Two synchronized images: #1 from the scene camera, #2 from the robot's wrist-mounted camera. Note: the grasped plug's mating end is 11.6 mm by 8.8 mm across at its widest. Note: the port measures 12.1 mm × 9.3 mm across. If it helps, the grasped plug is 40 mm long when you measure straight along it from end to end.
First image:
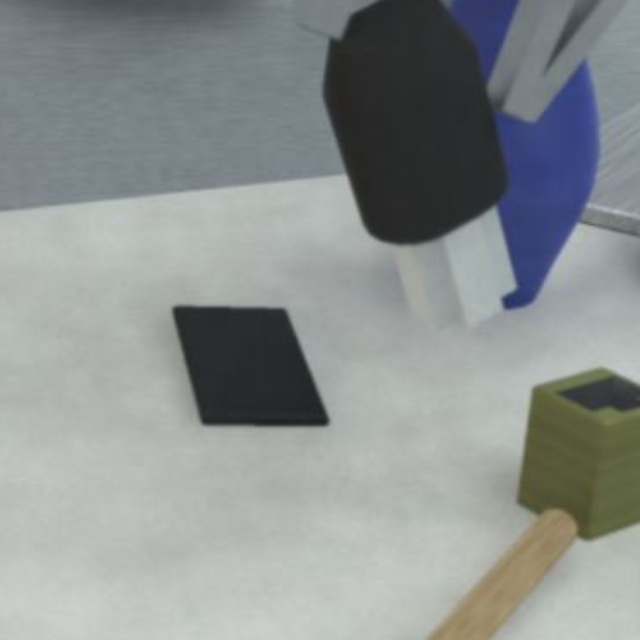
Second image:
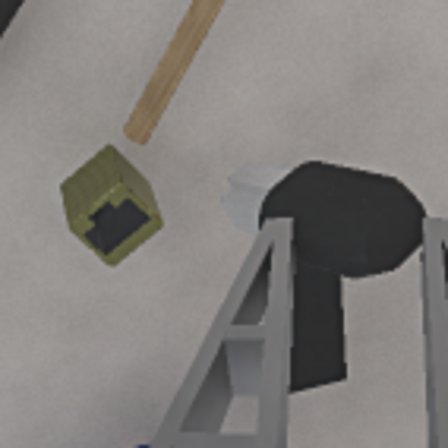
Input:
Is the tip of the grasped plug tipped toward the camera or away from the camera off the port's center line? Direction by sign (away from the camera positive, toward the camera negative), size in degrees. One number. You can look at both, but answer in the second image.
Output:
10
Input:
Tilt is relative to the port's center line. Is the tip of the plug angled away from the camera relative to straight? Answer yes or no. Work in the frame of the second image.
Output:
yes
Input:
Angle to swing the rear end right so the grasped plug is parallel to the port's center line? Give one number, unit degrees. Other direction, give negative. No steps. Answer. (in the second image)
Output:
-25
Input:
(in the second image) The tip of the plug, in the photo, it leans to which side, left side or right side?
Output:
left
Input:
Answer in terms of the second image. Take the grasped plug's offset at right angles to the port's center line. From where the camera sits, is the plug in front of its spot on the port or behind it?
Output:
in front
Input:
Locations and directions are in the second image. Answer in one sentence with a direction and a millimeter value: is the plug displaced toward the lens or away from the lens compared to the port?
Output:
It is displaced 6.4 mm toward the lens.
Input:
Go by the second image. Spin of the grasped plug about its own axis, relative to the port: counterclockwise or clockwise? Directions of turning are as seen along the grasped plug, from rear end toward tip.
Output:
Clockwise
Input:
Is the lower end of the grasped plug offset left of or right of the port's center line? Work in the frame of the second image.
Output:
Right
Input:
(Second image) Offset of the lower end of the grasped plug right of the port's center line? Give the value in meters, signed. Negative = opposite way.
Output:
0.0255
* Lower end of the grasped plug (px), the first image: (463,299)
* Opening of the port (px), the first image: (604,393)
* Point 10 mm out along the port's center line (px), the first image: (614,323)
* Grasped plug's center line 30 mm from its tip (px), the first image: (406,96)
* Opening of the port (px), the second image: (116,226)
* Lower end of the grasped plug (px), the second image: (249,194)
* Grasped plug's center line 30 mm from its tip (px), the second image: (356,223)
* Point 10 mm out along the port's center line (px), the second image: (124,253)
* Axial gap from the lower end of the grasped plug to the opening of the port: 0.0170 m
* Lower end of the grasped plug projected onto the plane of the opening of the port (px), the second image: (227,152)
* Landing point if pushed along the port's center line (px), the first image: (448,426)
